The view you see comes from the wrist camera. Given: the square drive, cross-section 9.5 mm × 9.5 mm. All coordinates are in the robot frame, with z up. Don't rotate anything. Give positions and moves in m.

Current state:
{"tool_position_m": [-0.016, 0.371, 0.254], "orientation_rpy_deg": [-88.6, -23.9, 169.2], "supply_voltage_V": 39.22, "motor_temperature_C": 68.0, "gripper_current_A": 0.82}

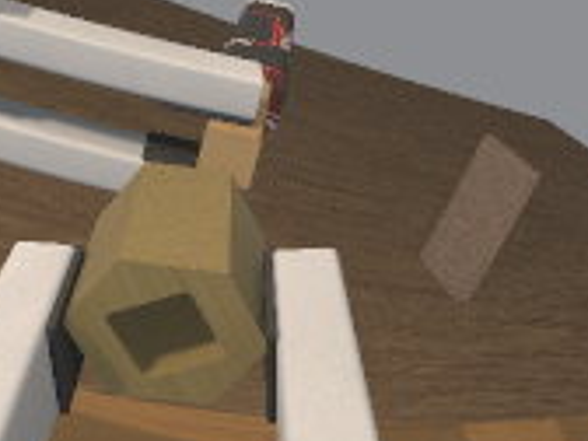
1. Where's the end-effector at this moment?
[-0.016, 0.371, 0.254]
